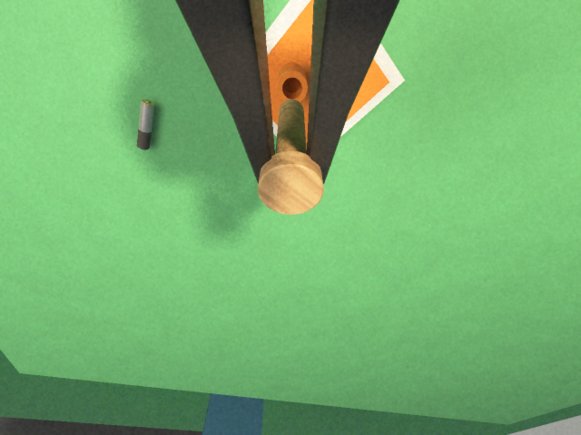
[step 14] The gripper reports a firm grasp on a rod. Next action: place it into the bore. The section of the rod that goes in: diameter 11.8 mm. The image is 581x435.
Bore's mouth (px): [292, 88]
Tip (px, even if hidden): [291, 111]
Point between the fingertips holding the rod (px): [291, 174]
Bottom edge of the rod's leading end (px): [291, 121]
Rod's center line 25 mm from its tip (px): [291, 137]
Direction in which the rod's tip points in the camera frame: [0.01, -0.72, 0.69]

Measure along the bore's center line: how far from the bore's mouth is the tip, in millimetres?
Unclear from nearly end-on: about 56 to 76 mm. A side view would help.
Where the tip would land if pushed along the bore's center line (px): [290, 83]
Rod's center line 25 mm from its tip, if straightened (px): [292, 130]

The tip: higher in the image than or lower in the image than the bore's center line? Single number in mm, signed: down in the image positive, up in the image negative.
-3

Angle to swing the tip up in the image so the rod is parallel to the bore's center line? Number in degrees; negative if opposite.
-7

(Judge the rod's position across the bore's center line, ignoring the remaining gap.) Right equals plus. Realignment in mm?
1 mm
